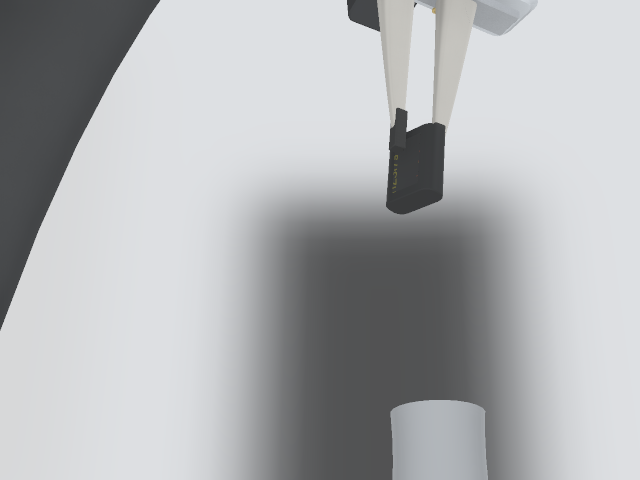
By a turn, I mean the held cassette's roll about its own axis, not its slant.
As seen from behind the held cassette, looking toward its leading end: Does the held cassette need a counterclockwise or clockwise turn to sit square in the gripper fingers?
Clockwise
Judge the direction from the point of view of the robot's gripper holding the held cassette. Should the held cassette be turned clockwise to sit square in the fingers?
Yes
